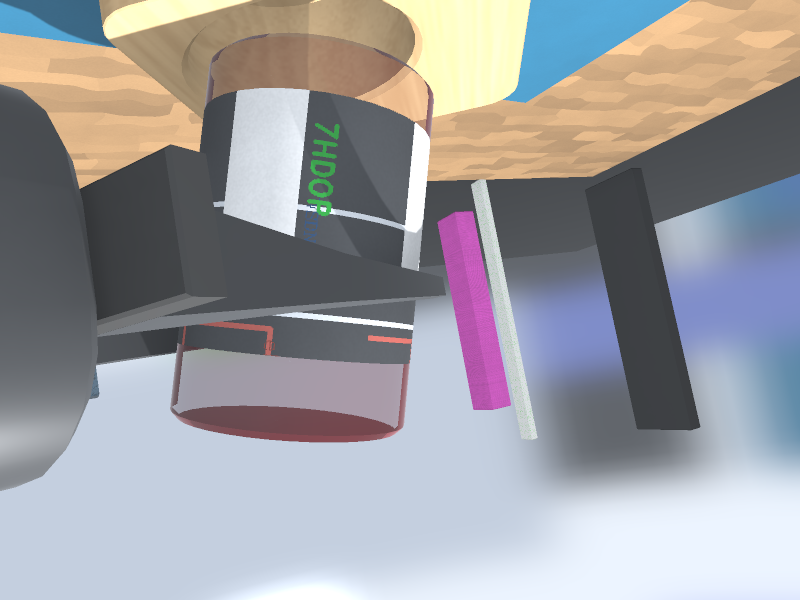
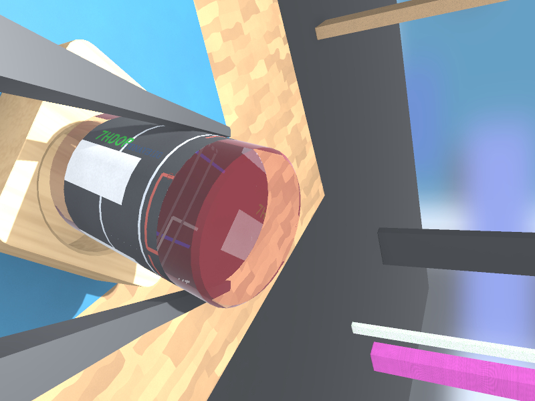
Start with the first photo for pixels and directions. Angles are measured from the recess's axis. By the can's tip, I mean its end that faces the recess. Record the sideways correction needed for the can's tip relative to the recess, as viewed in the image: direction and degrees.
Left, 15°
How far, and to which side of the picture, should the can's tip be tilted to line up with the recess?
15° to the left
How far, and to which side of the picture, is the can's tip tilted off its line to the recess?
15° to the right
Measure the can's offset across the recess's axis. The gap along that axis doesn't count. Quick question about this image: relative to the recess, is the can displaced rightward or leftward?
It's displaced rightward.
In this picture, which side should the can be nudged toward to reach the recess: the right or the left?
It should be nudged toward the left.
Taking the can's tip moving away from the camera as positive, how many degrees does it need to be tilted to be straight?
4°
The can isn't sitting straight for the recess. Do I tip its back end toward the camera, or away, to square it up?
Toward
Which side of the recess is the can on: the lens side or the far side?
the lens side
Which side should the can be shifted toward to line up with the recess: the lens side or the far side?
the far side
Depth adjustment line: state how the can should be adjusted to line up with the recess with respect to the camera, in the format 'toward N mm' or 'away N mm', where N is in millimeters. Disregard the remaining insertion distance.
away 5.8 mm
